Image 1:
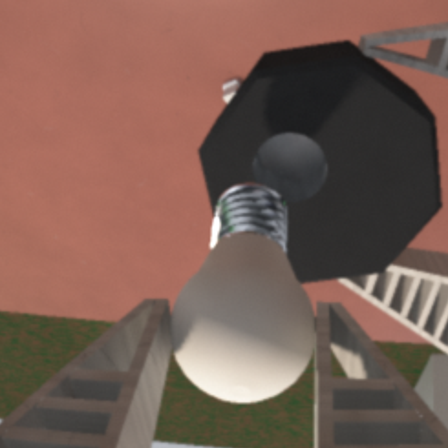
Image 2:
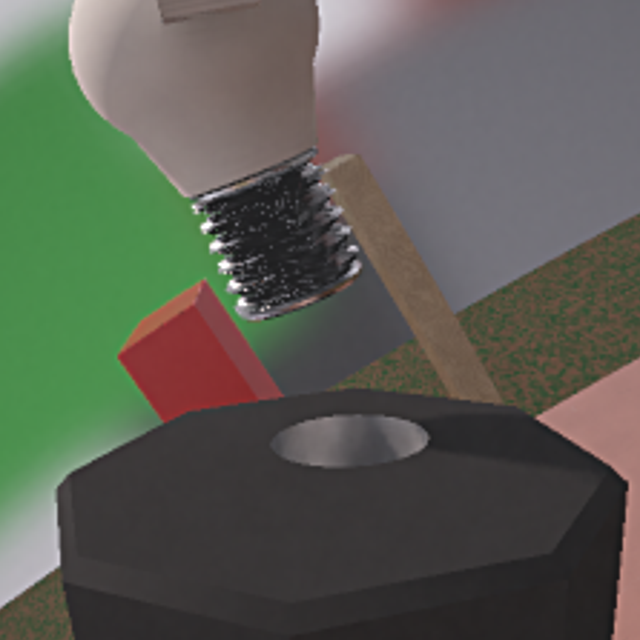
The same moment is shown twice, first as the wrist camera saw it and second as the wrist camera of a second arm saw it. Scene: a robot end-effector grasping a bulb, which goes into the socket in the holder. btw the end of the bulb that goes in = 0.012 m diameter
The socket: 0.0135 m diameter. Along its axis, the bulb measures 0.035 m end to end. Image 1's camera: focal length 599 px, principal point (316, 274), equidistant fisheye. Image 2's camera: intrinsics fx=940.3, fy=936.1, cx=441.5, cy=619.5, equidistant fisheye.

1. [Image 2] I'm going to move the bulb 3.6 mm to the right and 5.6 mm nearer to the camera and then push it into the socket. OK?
No. Swing the bulb's back end 19° to the right and 3° further from the camera, pivoting on its leading end. Then make that move, and slide it straight in.
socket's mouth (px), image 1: (290, 168)
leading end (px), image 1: (252, 208)
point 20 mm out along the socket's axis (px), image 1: (285, 211)
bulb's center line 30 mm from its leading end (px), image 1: (241, 359)
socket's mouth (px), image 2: (349, 438)
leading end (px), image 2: (302, 293)
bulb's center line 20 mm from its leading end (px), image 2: (215, 84)
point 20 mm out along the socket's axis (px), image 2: (342, 206)
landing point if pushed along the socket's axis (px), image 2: (308, 421)
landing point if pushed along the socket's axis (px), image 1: (258, 183)
